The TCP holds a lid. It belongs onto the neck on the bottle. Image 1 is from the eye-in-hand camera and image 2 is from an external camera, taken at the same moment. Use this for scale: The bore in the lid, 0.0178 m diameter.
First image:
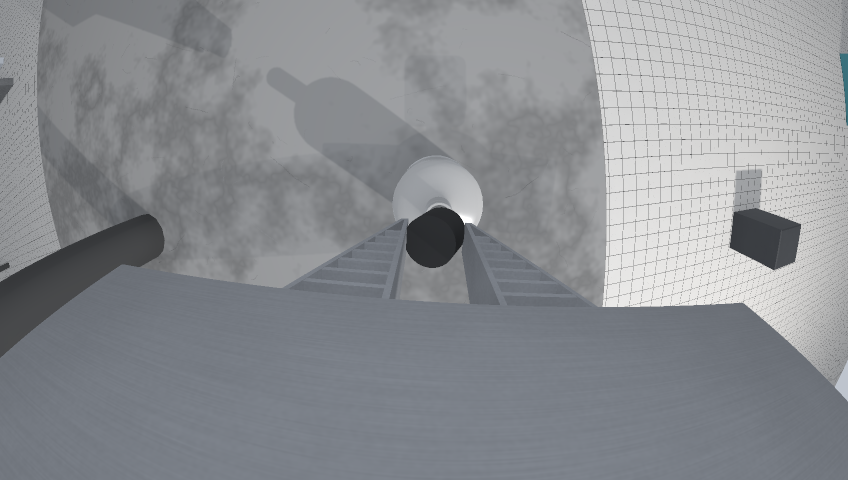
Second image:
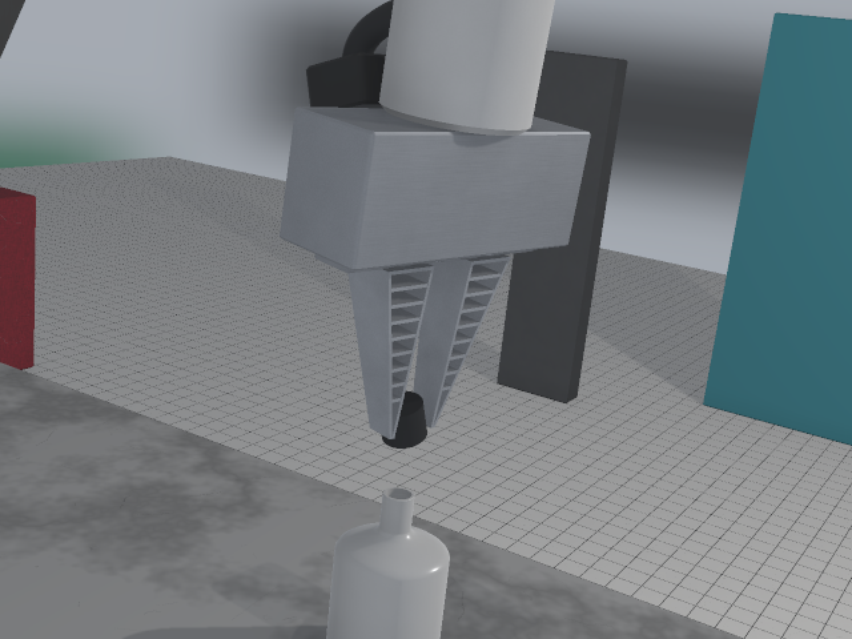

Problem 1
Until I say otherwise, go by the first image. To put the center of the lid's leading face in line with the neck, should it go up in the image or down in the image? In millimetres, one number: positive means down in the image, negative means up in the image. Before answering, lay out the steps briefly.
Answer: Leading end at [442, 231], neck at [439, 216]
Gap along the axis ≈ 30.6 mm
Pushed straight on, it lands at [440, 215]
Its miss has a component of 0.9 px up in the image
Scale that way ≈ 1.79 px/mm
Offset = 0.9 / 1.79 = 0.5 mm
Final answer: 0.5
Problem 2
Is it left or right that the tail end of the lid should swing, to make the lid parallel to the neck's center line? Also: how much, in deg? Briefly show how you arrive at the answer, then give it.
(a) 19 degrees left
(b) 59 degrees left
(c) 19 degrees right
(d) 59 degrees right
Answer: Leading end at [442, 231]
10 mm back along its center line: [435, 236]
If it were straight, that would be at [443, 237]
The difference has a component of 7.5 px left
At about 2.33 px/mm, that's 7.5 / 2.33 = 3.2 mm
Its tail end leans asin(3.2 / 10) = 19° that way, so its leading end points right
Final answer: c
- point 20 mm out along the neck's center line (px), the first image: [440, 226]
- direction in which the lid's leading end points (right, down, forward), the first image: [0.33, -0.27, 0.90]
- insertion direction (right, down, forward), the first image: [0.01, -0.30, 0.96]
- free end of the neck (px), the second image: [398, 493]
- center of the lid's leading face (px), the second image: [404, 435]
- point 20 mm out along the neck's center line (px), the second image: [402, 456]
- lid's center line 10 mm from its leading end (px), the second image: [402, 418]
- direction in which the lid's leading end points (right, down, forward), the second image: [0.11, 0.87, 0.49]
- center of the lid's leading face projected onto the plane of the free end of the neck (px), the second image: [398, 493]
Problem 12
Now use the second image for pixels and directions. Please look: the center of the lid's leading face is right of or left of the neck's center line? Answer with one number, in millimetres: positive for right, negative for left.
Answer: -0.2
